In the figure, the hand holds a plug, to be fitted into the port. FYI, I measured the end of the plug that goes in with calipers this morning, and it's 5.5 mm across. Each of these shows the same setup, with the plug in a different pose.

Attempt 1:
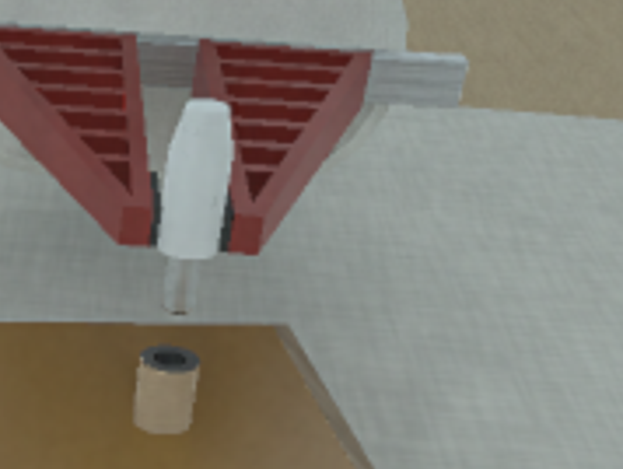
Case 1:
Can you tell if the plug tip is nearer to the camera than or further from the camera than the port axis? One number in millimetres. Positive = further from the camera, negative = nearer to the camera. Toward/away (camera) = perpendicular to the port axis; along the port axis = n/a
0.0
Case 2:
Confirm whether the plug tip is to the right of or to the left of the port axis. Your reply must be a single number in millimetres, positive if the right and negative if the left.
0.0
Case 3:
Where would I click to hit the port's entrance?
[170, 358]

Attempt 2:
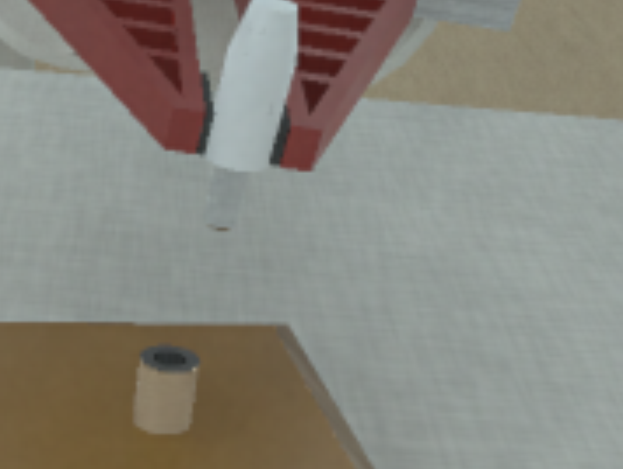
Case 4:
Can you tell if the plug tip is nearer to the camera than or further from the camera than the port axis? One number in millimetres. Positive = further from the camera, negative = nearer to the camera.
-6.4
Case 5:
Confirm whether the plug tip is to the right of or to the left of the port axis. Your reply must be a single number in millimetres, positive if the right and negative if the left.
4.4
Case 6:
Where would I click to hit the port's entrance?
[170, 358]

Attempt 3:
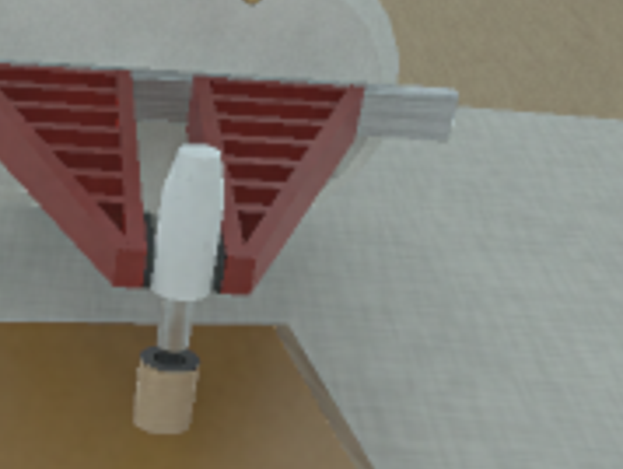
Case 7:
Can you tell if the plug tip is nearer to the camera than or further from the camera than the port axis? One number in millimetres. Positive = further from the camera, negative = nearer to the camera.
0.0
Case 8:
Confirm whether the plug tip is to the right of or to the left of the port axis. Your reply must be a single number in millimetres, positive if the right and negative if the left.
0.0
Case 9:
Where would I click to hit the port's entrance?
[170, 358]
